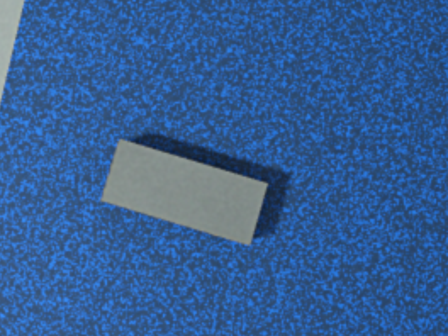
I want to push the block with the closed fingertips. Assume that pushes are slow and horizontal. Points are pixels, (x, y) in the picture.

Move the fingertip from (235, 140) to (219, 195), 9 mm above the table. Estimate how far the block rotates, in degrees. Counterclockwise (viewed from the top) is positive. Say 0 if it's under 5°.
-25

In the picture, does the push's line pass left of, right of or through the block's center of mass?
Right of it

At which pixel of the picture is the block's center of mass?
(181, 192)

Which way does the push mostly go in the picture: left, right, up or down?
down
